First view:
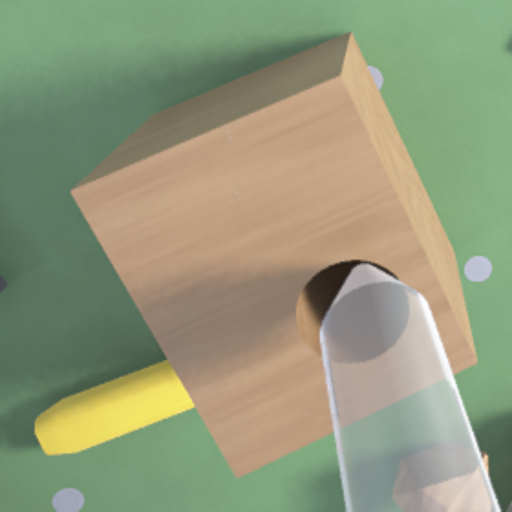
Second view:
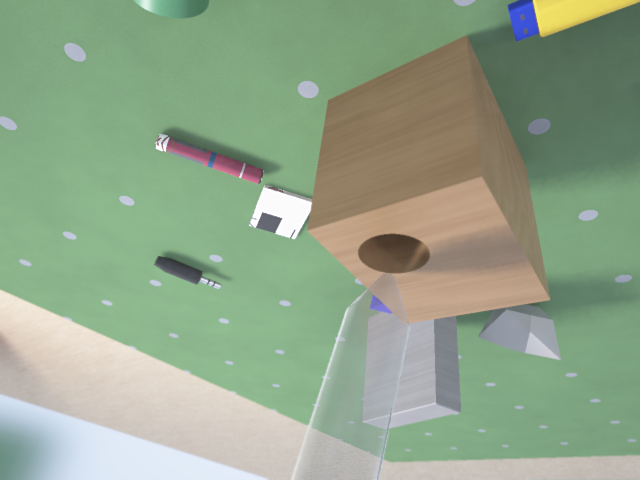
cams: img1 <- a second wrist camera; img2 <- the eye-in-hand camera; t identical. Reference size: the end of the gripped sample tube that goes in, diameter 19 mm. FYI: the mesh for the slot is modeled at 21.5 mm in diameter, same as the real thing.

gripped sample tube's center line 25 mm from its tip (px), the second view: (370, 344)
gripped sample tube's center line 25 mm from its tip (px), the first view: (384, 358)
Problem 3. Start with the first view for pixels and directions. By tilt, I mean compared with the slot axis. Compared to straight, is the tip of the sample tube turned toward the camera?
Yes
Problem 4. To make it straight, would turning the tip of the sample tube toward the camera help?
No
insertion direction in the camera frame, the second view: [0.12, -0.81, 0.58]
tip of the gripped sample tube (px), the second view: (388, 278)
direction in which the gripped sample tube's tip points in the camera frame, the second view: [0.30, -0.68, 0.67]
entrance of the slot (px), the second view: (393, 254)
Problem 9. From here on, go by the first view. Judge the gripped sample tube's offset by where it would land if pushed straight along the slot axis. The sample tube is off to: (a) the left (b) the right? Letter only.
b
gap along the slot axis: 3.0 mm
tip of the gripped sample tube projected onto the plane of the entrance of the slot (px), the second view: (388, 270)
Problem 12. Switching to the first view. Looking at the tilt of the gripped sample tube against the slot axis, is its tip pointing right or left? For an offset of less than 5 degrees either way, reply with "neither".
left
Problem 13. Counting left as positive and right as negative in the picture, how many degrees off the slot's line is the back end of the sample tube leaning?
-9°
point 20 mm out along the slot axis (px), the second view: (391, 314)
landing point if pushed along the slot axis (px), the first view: (363, 268)
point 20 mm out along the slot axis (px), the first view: (349, 363)
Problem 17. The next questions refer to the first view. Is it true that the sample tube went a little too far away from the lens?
No
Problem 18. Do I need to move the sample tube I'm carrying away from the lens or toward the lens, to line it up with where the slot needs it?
I need to move it away from the lens.
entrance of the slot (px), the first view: (353, 312)
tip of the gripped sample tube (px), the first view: (363, 274)
